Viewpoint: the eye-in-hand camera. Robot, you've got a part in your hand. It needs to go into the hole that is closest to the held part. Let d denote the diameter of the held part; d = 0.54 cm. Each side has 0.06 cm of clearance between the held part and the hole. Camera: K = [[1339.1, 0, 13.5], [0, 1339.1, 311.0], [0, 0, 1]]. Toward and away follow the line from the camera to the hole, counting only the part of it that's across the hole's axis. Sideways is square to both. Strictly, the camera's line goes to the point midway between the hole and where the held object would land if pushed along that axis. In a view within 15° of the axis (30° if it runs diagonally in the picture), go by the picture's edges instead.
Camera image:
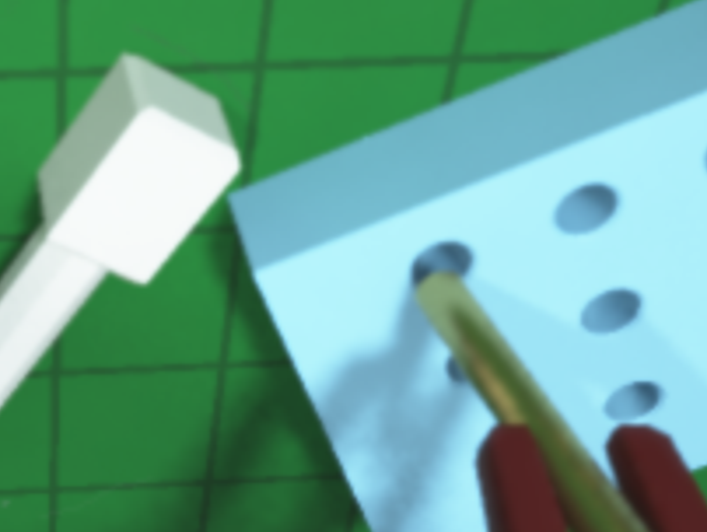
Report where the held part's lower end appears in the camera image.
[439, 291]

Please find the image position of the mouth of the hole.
[442, 268]

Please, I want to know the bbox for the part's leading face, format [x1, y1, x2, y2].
[415, 270, 463, 311]

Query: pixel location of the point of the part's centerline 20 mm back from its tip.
[523, 410]

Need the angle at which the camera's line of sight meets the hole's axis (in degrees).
42

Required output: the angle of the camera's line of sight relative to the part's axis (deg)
43

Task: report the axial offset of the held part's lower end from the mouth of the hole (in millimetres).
2.3

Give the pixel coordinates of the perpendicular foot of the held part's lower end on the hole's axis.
[449, 281]

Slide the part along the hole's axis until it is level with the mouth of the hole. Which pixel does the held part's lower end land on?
[433, 278]

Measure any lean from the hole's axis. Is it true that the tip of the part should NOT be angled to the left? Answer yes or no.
yes

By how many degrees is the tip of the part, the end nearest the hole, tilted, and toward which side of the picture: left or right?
5° to the left

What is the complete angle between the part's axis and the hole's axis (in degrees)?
5
